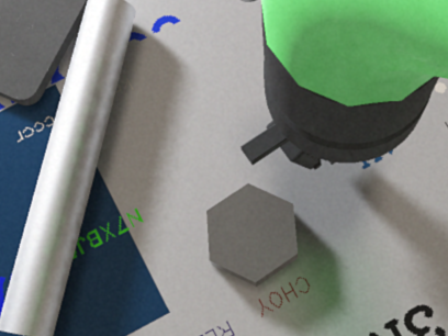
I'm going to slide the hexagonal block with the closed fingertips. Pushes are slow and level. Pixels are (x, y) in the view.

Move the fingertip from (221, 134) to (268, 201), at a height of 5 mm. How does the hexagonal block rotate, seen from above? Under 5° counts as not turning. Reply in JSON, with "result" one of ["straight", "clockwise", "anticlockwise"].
{"result": "clockwise"}
